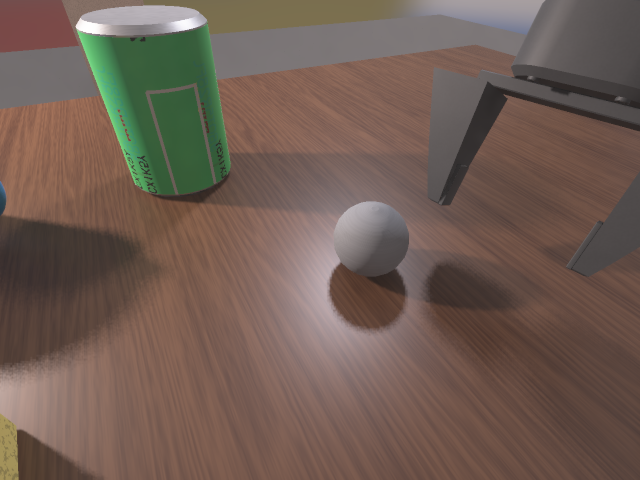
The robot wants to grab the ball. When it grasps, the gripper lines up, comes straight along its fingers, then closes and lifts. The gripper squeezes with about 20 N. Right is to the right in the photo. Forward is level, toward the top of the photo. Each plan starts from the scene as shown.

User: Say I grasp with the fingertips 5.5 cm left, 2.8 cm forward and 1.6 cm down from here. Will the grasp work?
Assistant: No.

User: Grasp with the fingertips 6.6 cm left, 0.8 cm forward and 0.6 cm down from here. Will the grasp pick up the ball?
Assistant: Yes

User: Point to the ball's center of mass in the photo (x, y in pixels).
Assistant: (370, 239)

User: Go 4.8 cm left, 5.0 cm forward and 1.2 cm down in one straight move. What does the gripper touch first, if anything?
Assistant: Nothing

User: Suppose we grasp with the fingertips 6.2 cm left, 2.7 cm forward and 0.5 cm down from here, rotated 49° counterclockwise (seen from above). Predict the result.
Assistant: A finger catches its edge, and pushes it aside.

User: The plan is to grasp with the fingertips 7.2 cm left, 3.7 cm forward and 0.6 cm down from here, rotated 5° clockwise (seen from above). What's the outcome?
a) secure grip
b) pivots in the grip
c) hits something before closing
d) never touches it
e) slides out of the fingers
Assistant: c

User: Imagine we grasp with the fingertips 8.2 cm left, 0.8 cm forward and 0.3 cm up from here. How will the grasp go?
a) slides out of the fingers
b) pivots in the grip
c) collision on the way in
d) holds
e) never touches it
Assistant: a

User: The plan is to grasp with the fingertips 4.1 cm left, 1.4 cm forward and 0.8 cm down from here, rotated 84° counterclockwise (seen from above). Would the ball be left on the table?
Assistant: Yes.

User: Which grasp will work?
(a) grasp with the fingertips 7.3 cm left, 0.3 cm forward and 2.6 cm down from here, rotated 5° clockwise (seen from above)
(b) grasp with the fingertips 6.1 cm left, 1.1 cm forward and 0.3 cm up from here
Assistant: (a)

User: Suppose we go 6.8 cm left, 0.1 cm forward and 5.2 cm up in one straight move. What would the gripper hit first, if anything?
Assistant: Nothing
